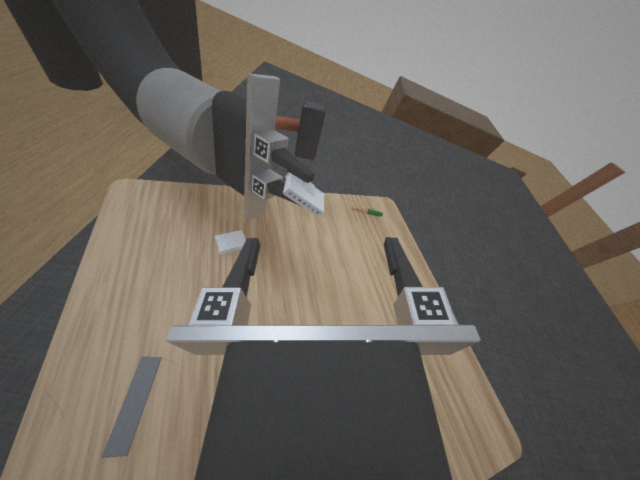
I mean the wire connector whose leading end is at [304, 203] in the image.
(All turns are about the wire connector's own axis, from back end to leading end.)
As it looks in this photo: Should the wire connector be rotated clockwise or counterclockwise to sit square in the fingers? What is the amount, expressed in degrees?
26° counterclockwise
